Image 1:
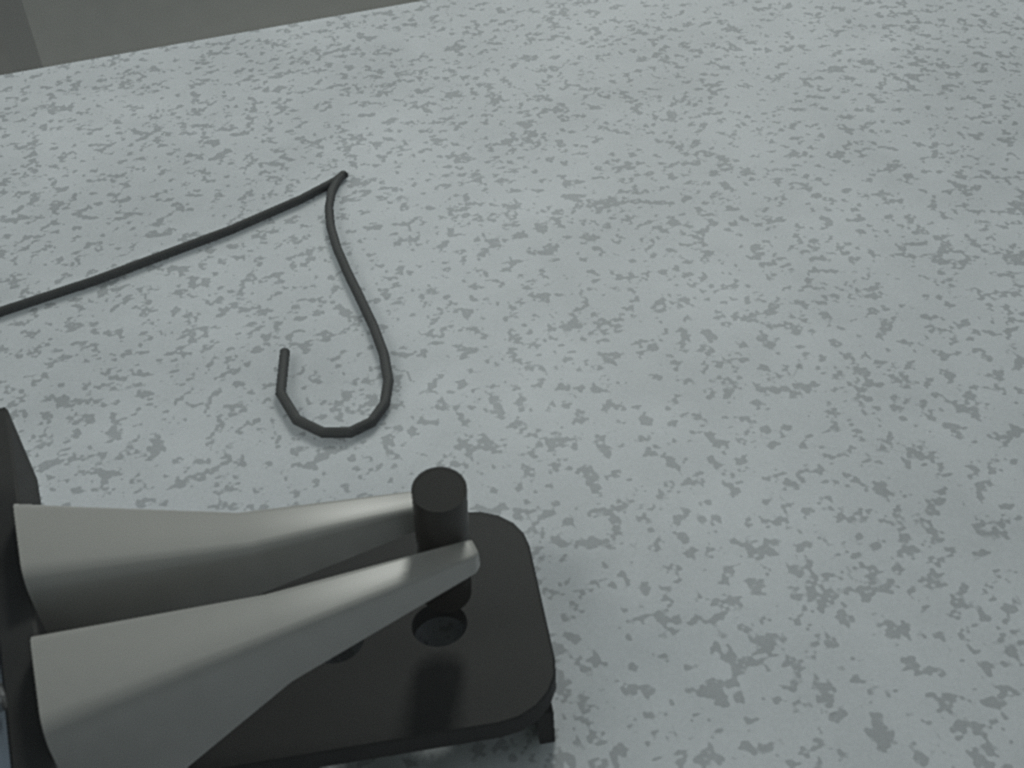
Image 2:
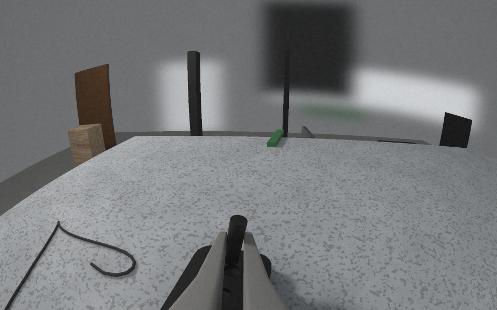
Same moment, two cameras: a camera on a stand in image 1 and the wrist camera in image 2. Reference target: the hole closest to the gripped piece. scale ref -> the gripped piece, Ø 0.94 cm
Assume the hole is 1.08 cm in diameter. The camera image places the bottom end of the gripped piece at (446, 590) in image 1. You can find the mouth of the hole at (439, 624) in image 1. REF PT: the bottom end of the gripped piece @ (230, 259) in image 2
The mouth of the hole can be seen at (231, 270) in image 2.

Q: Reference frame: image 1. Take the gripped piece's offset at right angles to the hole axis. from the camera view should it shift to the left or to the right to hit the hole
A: to the left
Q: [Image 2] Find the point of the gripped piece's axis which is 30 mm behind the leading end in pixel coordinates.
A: (238, 223)
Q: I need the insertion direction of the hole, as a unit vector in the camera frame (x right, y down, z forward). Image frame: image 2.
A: [0.00, 0.94, 0.33]
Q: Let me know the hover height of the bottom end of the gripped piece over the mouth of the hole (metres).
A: 0.0084 m
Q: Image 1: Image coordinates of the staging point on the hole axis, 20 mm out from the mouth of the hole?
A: (428, 552)
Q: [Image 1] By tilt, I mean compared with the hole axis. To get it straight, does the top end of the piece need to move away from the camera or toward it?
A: Away
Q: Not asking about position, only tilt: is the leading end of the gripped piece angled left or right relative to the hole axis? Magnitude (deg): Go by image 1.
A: Left, 1.9°
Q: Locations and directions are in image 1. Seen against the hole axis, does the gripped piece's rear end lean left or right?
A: Right
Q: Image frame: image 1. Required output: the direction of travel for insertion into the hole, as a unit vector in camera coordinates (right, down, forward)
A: [0.06, 0.77, 0.63]
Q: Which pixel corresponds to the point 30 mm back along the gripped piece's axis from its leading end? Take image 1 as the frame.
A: (439, 496)
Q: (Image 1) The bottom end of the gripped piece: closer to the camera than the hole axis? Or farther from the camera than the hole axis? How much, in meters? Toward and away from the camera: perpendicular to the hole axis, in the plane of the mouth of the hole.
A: Farther, 0.0006 m
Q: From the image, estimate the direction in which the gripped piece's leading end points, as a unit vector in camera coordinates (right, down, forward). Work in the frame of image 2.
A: [-0.18, 0.93, 0.33]
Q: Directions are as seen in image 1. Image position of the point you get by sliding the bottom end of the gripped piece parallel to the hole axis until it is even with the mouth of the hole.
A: (450, 620)
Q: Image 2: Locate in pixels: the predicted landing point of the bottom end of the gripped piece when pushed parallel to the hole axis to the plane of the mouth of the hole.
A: (231, 267)
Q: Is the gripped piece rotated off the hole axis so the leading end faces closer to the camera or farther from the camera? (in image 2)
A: Farther
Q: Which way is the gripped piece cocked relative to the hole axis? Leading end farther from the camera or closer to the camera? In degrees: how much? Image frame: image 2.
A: Farther, 1.6°
